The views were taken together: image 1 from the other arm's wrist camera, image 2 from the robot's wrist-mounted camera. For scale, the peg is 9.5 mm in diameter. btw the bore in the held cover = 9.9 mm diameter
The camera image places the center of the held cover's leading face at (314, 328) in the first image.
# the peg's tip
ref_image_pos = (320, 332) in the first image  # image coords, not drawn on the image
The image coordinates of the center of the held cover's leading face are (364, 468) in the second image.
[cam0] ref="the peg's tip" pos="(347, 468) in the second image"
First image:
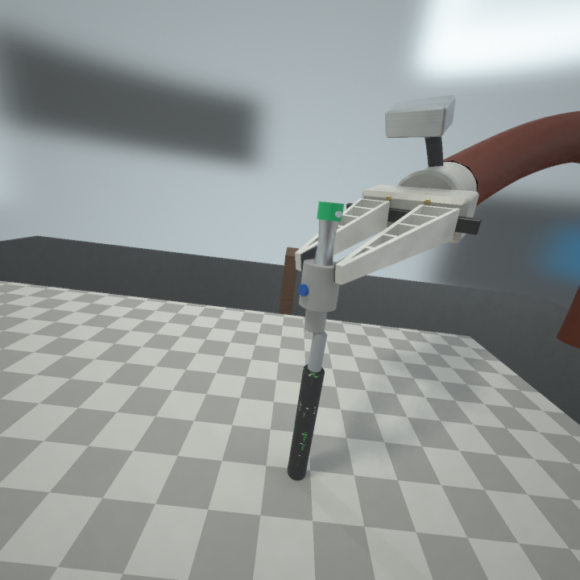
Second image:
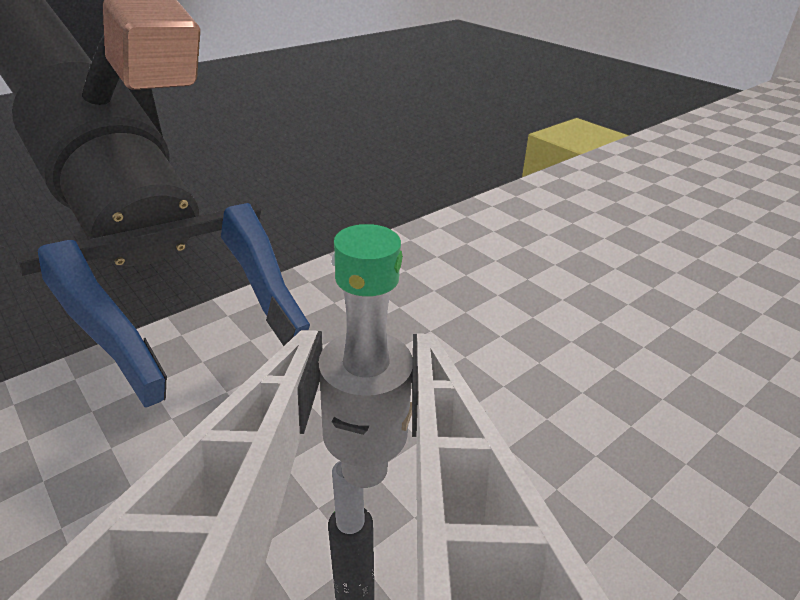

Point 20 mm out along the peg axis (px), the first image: (325, 304)
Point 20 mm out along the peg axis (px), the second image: (344, 424)
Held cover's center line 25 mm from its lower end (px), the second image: (365, 413)
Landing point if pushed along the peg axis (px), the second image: (364, 469)
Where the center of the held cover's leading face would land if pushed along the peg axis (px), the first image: (314, 329)
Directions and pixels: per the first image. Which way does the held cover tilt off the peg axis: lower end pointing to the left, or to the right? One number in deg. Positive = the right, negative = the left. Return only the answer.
1
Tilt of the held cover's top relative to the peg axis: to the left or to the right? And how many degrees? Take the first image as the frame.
1 degree left
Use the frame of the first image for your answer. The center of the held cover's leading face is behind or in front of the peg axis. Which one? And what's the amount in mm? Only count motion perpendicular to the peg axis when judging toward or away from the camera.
3.0 mm behind
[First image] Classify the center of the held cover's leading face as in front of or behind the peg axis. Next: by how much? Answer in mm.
3.0 mm behind
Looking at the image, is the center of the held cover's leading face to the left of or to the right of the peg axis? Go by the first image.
Left
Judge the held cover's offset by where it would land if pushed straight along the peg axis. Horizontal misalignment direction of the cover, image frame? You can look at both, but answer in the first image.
left
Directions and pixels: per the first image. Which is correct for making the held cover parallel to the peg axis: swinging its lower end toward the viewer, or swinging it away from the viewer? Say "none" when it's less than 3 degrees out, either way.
none
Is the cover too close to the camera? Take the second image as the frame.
Yes.
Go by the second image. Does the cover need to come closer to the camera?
No.
